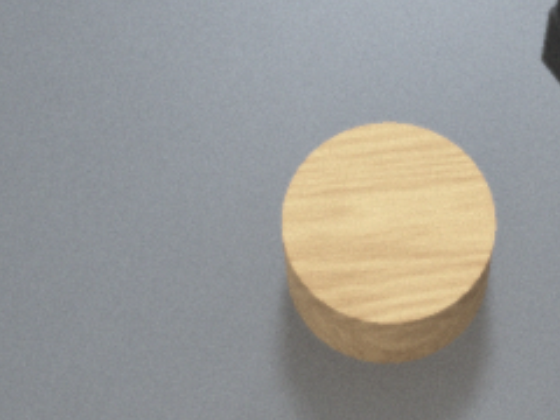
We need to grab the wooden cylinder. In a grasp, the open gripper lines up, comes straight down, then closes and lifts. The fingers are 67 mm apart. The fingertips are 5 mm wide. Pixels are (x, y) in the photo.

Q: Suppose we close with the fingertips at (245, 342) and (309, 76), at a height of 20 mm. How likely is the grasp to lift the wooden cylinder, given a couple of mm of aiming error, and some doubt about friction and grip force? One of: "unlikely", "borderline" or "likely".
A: unlikely
